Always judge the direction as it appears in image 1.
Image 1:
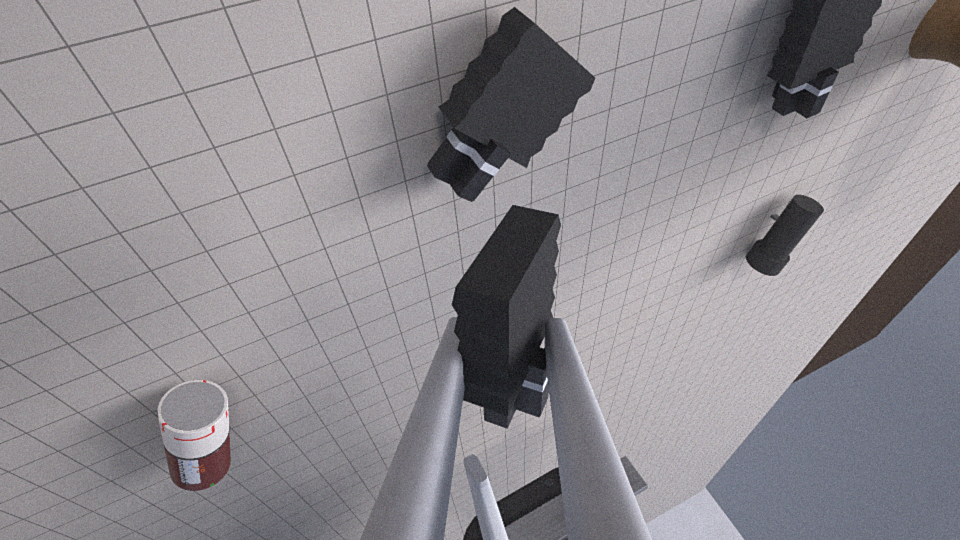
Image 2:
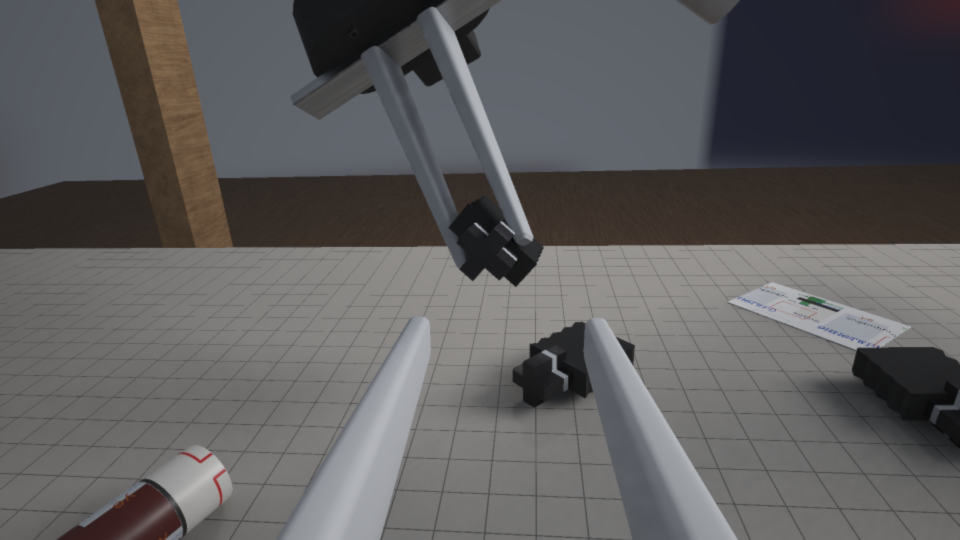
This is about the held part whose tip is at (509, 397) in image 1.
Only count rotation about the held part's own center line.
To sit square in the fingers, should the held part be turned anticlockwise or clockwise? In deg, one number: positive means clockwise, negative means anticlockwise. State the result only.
-21
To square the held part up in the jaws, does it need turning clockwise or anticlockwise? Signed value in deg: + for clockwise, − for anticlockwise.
-21
